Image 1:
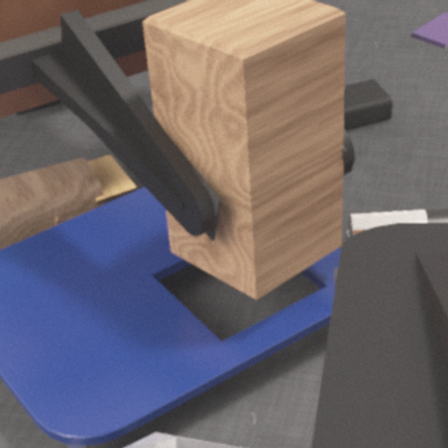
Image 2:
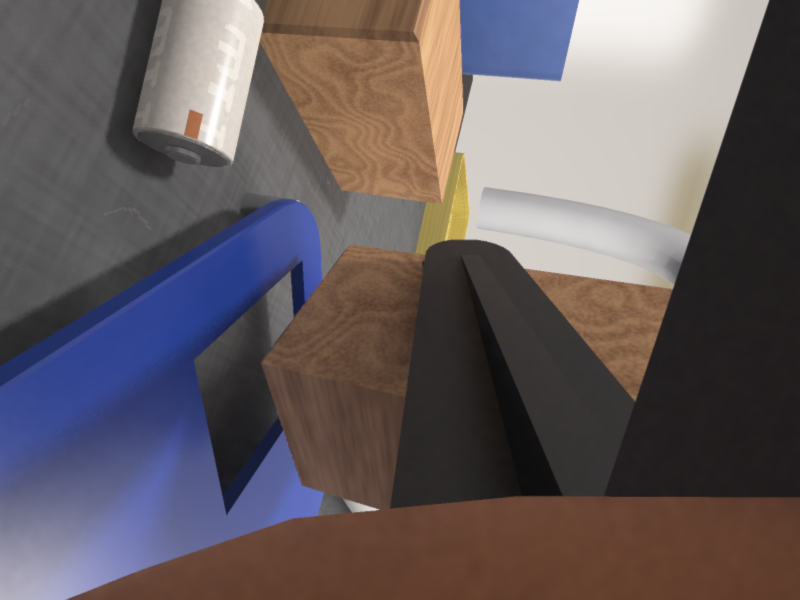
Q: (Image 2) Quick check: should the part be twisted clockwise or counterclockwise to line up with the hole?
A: clockwise
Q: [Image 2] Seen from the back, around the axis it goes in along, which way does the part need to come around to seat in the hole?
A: Clockwise
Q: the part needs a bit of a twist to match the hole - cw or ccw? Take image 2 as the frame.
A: cw
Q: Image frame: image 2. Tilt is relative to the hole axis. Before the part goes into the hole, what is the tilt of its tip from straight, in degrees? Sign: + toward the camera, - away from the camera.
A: -4°
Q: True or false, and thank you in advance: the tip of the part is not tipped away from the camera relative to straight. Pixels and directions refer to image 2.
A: False
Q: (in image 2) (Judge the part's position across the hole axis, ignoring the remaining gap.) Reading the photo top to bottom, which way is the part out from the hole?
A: Toward the top
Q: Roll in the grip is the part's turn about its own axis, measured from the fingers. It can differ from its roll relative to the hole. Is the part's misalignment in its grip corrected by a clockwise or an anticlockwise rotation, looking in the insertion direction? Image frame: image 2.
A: Clockwise
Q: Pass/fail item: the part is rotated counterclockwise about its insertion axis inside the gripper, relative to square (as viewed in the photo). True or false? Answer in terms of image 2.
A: True
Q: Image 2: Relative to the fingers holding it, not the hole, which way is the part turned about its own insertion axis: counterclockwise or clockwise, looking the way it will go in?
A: Counterclockwise
